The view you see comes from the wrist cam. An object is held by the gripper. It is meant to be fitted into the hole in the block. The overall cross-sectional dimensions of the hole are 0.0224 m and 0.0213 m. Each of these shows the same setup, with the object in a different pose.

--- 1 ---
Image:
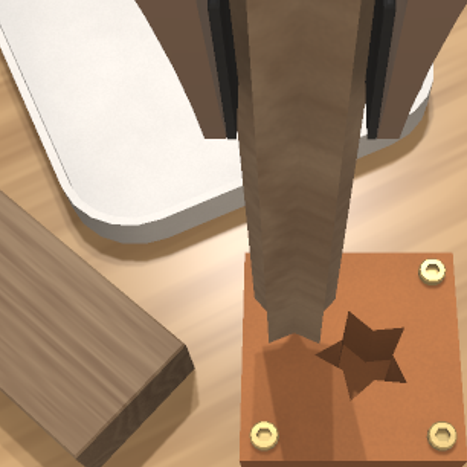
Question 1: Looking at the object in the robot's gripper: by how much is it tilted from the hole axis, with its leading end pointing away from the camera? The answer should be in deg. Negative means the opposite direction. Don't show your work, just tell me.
+1

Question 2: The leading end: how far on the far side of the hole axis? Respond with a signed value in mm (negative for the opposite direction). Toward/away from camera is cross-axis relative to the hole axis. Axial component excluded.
+4.0

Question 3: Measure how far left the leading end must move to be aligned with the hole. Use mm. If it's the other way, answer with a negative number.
-16.9
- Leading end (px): [294, 311]
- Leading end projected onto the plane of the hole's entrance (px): [295, 331]

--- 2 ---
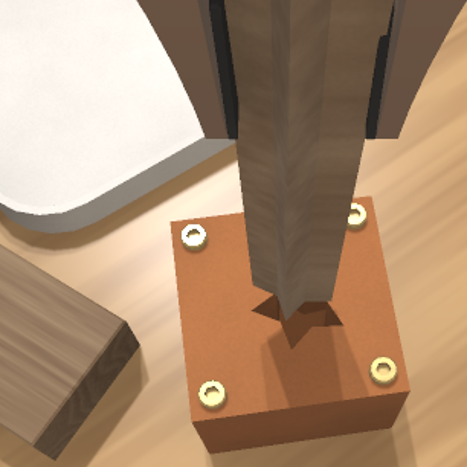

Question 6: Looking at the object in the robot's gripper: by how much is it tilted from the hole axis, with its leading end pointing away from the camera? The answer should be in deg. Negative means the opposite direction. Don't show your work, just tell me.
+5

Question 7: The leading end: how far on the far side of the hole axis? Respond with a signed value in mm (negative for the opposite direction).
-0.1

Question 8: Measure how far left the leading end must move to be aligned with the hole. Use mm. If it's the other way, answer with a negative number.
-1.2
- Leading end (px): [294, 281]
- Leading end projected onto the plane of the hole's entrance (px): [294, 304]

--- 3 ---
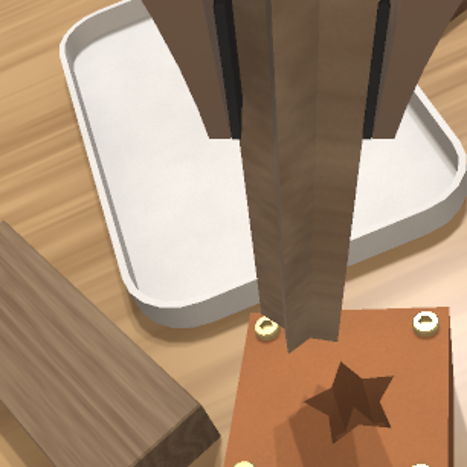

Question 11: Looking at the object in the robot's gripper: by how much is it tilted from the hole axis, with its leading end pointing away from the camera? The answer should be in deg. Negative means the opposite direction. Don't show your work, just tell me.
+16

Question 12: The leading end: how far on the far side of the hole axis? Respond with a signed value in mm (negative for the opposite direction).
+11.8

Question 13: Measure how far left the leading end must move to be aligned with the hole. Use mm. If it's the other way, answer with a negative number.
-4.6
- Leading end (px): [304, 316]
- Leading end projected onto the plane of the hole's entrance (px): [320, 367]

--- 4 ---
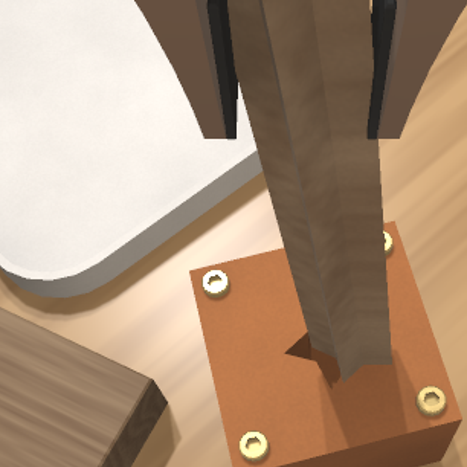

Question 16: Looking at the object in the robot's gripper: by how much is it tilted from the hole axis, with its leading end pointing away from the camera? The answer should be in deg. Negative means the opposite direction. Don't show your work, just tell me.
-3

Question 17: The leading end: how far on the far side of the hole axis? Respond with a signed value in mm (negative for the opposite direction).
-3.8

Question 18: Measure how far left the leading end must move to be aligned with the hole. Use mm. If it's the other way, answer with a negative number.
+4.6
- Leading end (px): [355, 344]
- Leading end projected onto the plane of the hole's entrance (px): [354, 356]

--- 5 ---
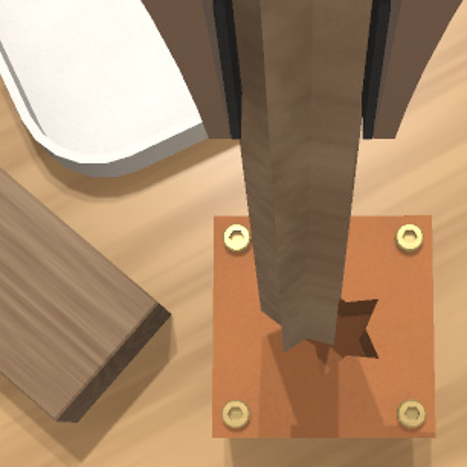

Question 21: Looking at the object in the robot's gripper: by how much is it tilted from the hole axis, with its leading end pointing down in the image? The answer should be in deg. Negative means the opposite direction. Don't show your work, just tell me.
+14

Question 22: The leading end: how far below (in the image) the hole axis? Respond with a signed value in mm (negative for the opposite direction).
-1.6

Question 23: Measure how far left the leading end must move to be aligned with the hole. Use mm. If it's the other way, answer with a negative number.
-7.8
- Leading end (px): [303, 316]
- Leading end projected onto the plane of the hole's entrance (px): [303, 322]

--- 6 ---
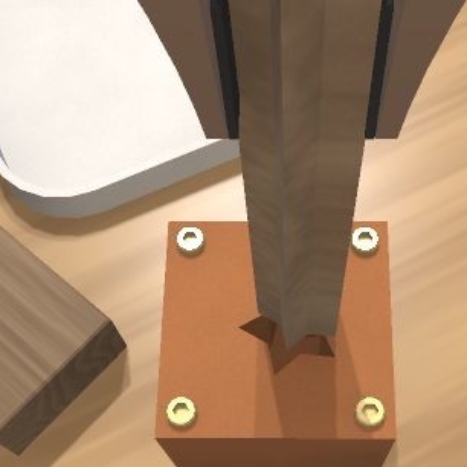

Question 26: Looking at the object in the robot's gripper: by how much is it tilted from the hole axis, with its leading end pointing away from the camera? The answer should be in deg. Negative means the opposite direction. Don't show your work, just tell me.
0

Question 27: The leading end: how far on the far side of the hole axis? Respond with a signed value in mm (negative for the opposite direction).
+2.9

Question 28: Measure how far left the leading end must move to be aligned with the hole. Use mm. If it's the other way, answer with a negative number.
+2.0
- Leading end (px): [300, 312]
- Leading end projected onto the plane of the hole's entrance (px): [300, 315]

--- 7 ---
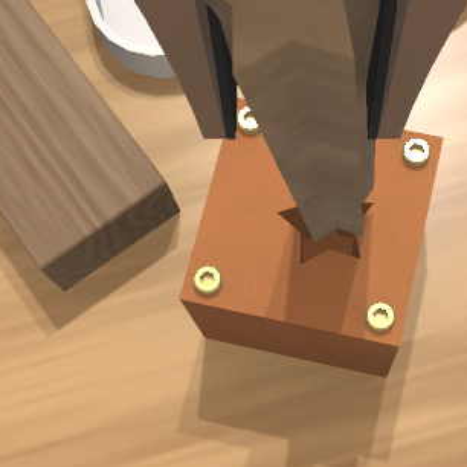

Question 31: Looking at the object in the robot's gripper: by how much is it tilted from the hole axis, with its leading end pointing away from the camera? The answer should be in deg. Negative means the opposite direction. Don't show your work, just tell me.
+13

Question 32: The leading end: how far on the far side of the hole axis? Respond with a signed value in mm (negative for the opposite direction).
+2.1

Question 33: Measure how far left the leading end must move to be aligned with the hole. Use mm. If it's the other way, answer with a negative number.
+1.9
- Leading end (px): [335, 205]
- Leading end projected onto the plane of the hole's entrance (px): [335, 214]

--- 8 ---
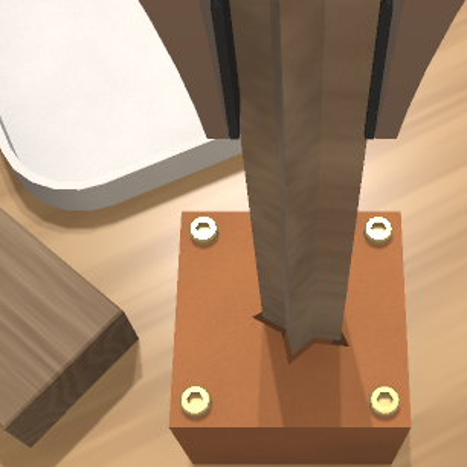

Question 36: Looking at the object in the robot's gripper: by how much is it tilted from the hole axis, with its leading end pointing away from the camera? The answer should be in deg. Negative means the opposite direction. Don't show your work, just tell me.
0

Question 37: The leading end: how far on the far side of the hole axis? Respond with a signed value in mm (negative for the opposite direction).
0.0

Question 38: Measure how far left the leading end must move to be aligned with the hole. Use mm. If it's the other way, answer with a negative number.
0.0
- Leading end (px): [305, 316]
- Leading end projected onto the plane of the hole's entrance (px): [305, 317]
